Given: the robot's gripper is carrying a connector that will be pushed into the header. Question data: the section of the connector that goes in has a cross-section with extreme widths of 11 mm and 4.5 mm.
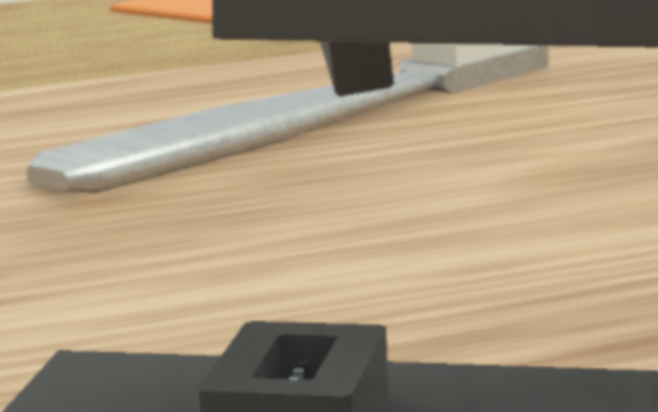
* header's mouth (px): (295, 356)
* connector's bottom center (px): (355, 60)
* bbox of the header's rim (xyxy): [250, 334, 338, 380]
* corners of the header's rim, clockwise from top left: (279, 334), (338, 336), (312, 380), (250, 378)
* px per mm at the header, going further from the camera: 3.9
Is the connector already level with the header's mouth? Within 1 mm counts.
no
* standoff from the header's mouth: 24 mm
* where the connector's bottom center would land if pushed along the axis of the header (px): (363, 359)
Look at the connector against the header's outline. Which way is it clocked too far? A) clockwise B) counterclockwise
B
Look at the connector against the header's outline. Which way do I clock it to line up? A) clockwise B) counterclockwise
A
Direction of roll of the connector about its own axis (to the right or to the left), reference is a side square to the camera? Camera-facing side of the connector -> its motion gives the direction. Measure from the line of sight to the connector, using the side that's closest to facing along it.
right
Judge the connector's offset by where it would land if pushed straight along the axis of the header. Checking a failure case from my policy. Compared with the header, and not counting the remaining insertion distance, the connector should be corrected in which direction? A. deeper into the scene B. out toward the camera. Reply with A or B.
A
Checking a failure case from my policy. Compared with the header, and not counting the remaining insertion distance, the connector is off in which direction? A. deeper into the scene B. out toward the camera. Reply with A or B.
B
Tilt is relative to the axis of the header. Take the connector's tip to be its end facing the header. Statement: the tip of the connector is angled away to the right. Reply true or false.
true
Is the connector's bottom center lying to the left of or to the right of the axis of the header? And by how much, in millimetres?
right, 5 mm
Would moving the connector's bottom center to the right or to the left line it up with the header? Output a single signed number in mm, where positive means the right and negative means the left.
-5
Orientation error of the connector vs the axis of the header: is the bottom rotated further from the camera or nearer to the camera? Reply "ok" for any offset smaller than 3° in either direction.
further
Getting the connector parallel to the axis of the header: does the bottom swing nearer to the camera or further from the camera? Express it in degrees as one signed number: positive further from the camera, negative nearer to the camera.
-17.4
